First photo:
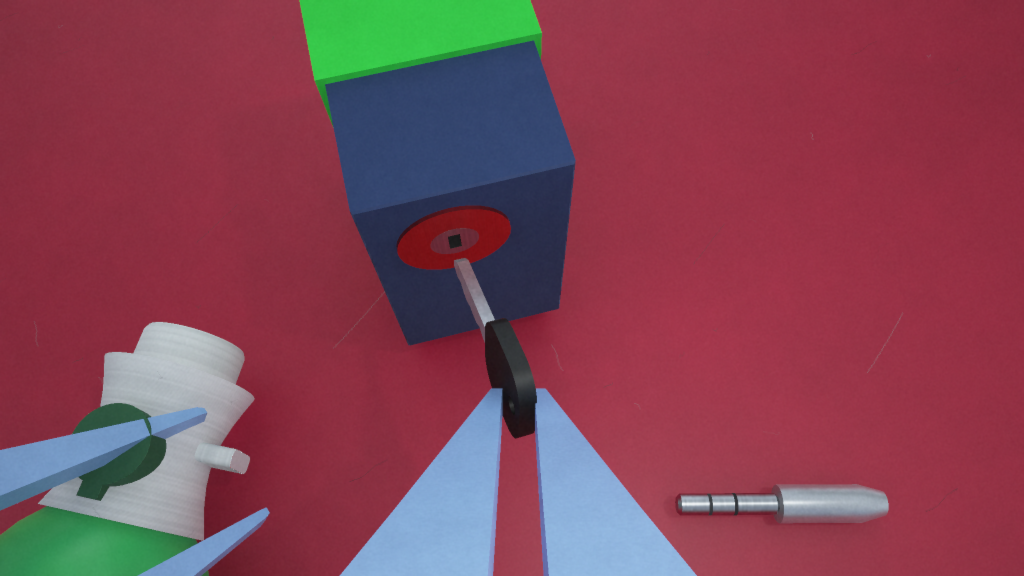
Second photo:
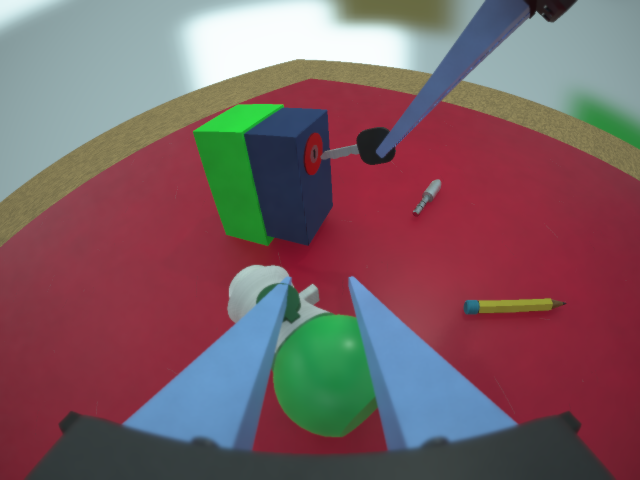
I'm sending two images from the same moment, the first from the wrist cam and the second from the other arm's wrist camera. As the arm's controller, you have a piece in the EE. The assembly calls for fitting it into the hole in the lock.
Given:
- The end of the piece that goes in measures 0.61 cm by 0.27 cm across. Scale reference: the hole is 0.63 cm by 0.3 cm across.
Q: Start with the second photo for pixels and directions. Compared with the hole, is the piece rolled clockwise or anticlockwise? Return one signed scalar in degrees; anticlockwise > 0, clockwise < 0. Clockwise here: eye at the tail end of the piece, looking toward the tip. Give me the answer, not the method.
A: -8

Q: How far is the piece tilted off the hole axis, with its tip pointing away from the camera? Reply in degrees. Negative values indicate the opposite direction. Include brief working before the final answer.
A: If it were straight, the piece would be seen about 69° from end-on
It's seen about 66° from end-on
Its tail end leans 69 - 66 = 3° nearer to the camera, so its tip points further from the camera
So: 3

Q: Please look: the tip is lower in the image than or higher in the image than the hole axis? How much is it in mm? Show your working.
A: Tip at (321, 157), hole at (314, 154)
Gap along the axis ≈ 4.9 mm
Pushed straight in, it lands at (314, 156)
Its miss has a component of 2.1 px toward the bottom of the picture
Scale that way ≈ 1.52 px/mm
Offset = 2.1 / 1.52 = 1.4 mm
So: 1.4 mm lower

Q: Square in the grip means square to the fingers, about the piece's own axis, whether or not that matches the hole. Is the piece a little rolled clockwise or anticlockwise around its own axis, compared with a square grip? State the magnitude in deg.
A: 2 degrees clockwise
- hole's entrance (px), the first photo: (454, 241)
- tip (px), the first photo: (459, 261)
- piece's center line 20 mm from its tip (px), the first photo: (485, 321)
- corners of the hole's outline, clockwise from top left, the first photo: (447, 236), (459, 233), (461, 245), (450, 248)
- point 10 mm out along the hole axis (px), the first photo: (464, 277)
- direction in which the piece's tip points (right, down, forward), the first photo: [-0.34, -0.70, 0.63]
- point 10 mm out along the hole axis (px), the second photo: (328, 155)
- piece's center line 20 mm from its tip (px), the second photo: (350, 151)
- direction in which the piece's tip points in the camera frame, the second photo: [-0.89, 0.08, 0.44]
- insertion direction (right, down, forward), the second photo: [-0.92, -0.22, 0.32]
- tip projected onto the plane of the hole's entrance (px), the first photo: (454, 244)
